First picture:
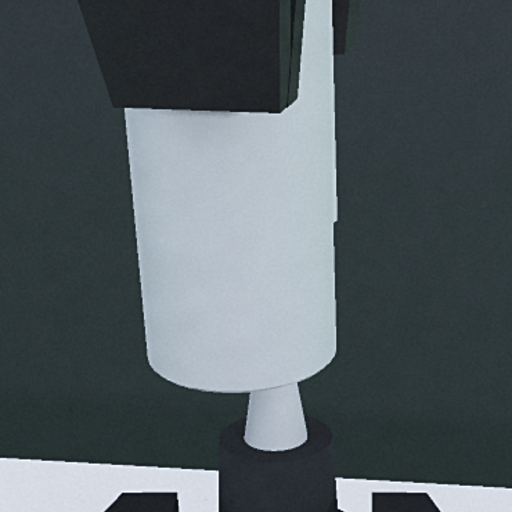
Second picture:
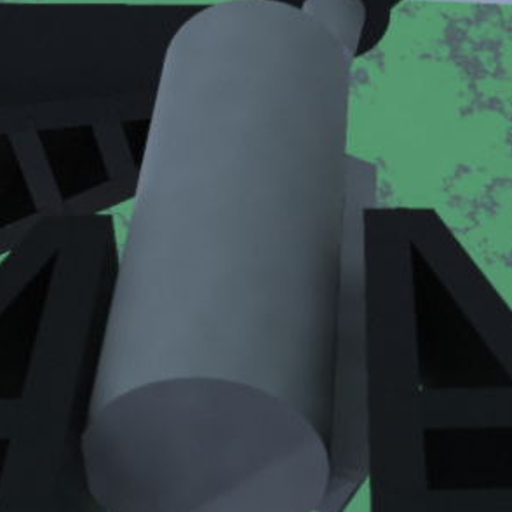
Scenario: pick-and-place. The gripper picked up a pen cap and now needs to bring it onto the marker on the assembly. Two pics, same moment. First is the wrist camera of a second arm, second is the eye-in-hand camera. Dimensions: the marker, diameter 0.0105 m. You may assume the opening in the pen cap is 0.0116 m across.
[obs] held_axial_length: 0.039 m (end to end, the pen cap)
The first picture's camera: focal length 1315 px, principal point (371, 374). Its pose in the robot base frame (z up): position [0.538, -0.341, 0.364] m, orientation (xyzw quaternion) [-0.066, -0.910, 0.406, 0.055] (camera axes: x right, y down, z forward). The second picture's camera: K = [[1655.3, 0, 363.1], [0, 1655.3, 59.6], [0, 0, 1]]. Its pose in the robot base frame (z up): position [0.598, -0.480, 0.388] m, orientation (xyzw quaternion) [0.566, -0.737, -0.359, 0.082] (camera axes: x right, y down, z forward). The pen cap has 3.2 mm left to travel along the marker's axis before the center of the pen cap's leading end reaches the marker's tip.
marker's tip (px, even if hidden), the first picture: (273, 363)
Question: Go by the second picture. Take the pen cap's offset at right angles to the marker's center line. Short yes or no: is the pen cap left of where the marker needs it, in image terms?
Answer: Yes
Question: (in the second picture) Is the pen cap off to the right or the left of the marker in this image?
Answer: The left
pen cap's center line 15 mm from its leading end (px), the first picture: (231, 161)
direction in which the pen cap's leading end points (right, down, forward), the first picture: [0.01, 0.90, 0.43]
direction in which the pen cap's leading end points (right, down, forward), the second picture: [0.02, -0.56, 0.83]
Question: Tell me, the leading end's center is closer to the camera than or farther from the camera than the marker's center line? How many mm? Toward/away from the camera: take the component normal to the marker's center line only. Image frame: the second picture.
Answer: closer, 1 mm
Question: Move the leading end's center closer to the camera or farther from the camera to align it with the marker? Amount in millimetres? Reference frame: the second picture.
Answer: farther, 1 mm
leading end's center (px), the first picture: (242, 353)
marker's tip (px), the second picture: (333, 59)
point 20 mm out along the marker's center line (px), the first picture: (265, 117)
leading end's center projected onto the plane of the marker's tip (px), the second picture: (258, 51)
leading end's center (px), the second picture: (257, 75)
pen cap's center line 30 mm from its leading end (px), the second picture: (220, 349)
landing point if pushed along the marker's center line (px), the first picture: (244, 391)
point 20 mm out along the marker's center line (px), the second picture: (333, 223)
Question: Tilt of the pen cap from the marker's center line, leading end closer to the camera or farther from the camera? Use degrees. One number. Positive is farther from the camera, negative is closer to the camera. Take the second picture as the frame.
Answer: 0
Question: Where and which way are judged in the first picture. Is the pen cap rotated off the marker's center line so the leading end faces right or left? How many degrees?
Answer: right, 1°
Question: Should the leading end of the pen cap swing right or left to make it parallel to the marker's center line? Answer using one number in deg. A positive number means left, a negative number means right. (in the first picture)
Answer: 1
